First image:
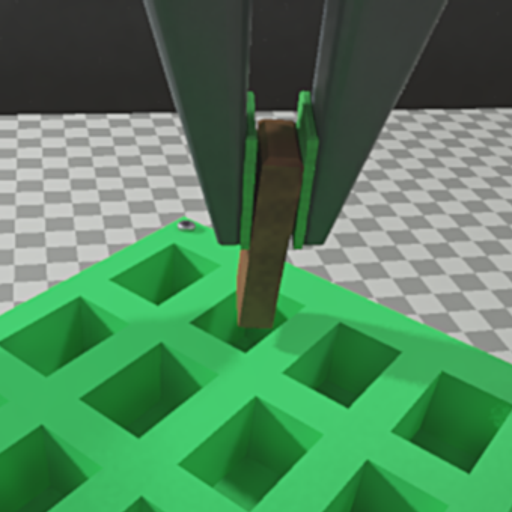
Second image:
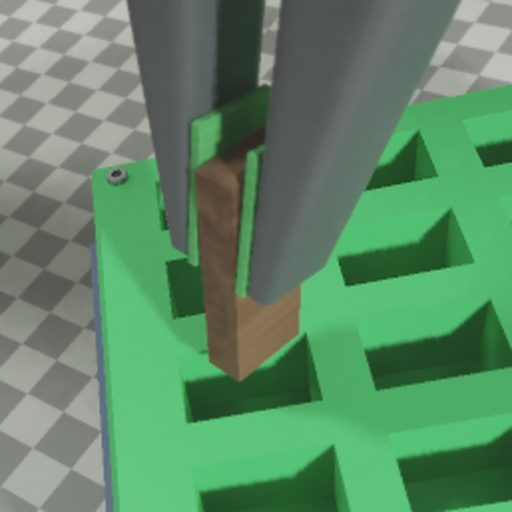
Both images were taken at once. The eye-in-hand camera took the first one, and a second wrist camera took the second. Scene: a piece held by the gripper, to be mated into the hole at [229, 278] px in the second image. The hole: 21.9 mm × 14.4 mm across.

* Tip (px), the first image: (252, 306)
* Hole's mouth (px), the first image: (343, 362)
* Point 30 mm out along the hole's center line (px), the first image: (379, 222)
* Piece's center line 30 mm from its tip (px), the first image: (274, 174)
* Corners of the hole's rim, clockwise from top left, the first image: (281, 373), (339, 321), (402, 351), (348, 409)
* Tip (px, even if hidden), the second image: (254, 352)
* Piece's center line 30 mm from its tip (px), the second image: (252, 194)
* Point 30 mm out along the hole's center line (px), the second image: (207, 137)
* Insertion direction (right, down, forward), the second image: [0.17, 0.54, 0.82]
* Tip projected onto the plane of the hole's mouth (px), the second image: (256, 366)
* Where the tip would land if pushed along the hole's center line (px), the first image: (251, 321)
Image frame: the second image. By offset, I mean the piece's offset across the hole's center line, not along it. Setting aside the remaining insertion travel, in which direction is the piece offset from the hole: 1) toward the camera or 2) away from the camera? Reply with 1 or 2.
1
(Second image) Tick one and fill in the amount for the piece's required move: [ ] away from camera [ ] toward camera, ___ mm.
Away from camera, 20.8 mm
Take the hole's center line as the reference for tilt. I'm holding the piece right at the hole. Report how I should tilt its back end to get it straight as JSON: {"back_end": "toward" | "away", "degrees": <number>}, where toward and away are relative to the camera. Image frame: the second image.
{"back_end": "toward", "degrees": 5}
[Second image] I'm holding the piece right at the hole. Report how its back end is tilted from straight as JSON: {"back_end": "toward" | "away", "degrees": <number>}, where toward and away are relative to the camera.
{"back_end": "away", "degrees": 5}
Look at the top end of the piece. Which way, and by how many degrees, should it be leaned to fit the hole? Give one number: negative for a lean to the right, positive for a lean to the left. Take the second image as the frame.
+5°
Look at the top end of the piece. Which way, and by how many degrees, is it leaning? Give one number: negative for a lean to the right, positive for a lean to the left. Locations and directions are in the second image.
-5°
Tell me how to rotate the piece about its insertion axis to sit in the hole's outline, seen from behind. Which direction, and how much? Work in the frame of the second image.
Clockwise, 39 degrees
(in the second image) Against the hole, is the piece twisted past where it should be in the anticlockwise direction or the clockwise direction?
anticlockwise
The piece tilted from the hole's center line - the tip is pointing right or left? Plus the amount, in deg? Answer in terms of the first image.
Left, 2°
